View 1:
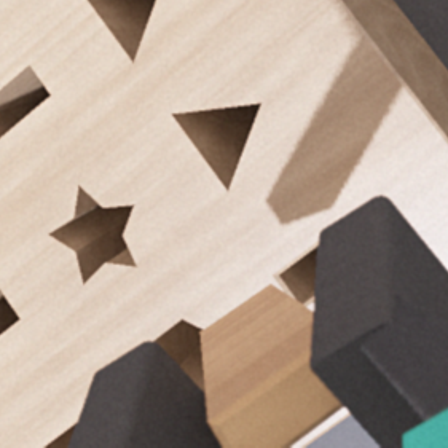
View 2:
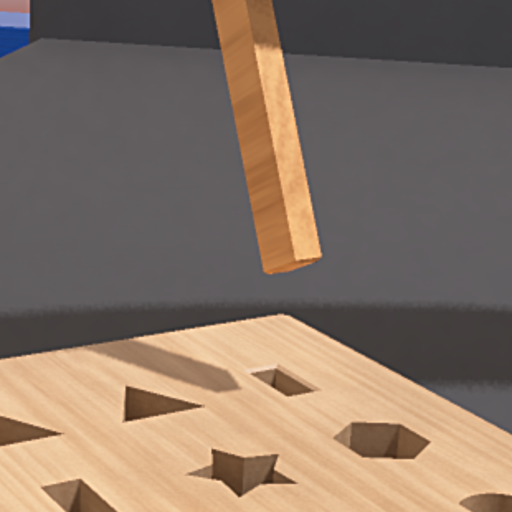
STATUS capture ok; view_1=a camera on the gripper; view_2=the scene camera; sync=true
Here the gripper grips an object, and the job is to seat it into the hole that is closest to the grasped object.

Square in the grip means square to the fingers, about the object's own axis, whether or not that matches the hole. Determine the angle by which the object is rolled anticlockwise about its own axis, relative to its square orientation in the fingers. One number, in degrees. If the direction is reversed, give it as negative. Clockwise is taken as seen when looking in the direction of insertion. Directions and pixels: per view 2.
0
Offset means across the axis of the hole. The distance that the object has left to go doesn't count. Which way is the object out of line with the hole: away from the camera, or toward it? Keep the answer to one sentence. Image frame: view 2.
It is out of line toward the camera.
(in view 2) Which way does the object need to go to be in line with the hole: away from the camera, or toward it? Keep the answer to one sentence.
It needs to go away from the camera.
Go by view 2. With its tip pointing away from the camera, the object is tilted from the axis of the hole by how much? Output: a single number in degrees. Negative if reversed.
-22
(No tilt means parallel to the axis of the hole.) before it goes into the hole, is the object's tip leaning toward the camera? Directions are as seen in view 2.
yes
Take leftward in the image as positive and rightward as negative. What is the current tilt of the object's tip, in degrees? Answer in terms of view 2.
-15°
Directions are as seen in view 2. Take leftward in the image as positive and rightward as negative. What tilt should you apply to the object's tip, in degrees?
15°
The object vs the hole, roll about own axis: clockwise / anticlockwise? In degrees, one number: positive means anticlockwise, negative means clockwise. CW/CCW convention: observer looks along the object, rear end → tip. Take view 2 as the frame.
-5
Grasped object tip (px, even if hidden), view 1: (245, 322)
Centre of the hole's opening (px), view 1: (318, 269)
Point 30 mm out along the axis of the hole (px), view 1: (279, 317)
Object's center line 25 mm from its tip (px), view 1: (252, 334)
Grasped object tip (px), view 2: (292, 267)
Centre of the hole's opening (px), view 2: (282, 379)
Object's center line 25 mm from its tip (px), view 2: (273, 165)
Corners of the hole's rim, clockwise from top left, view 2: (248, 370), (276, 365), (317, 389), (288, 395)
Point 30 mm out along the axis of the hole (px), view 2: (290, 265)
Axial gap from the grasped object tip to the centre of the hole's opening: 31 mm
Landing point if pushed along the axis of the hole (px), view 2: (284, 390)
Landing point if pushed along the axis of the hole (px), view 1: (289, 272)
